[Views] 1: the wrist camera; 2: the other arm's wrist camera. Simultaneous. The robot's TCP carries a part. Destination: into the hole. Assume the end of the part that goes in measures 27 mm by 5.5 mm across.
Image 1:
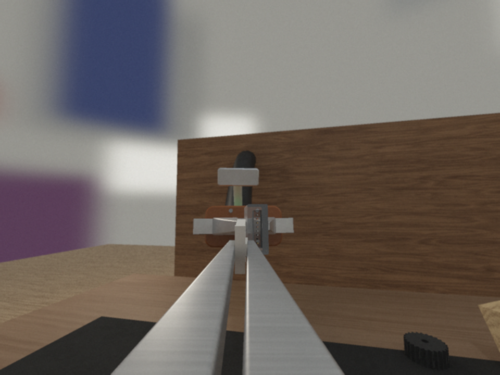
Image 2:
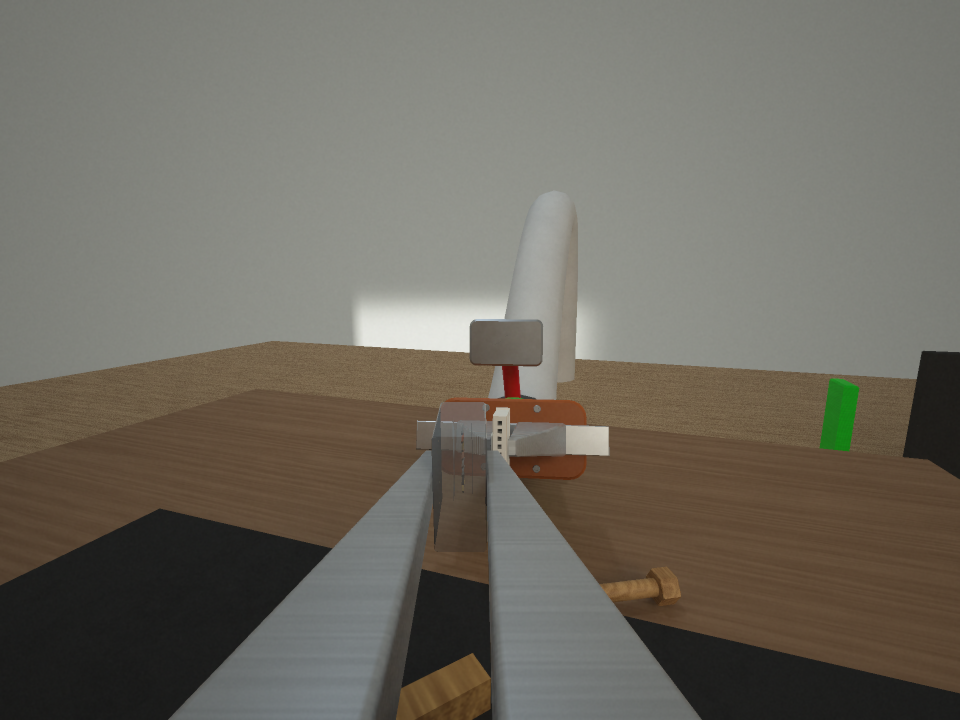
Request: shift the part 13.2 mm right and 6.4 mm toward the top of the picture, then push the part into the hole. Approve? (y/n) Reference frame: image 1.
No. Tilt the part's back end 6° right and 14° toward the top of the picture, pivoting on its leading end. Then make that move, and push it straight in.
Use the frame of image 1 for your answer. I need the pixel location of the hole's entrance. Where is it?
x=257, y=229
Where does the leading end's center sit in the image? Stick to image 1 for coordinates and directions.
x=241, y=238
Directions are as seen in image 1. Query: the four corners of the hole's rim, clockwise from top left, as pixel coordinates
x=253, y=210, x=261, y=210, x=262, y=248, x=254, y=248
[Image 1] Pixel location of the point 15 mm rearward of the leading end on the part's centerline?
x=240, y=246
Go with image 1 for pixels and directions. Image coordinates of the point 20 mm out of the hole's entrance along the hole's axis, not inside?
x=262, y=229
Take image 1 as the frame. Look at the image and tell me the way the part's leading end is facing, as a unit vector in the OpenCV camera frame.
[0.01, -0.08, 1.00]
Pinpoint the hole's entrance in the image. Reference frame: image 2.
x=463, y=452
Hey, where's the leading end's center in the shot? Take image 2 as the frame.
x=499, y=450
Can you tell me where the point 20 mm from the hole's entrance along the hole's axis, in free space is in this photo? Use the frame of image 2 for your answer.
x=465, y=429
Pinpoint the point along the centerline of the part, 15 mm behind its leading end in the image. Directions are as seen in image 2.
x=501, y=443
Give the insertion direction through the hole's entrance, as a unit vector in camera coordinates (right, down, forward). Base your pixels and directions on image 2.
[0.00, 0.24, -0.97]
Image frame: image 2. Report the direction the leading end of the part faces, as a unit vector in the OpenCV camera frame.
[-0.11, 0.00, -0.99]
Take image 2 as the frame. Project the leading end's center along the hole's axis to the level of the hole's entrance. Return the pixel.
x=501, y=468
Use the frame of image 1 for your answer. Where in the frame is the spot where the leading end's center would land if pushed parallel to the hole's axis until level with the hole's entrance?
x=240, y=237
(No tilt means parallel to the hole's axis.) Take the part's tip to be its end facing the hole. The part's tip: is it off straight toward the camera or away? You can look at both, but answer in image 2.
Toward, by 14°.
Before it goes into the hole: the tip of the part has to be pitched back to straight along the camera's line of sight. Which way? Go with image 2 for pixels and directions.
Away from the lens
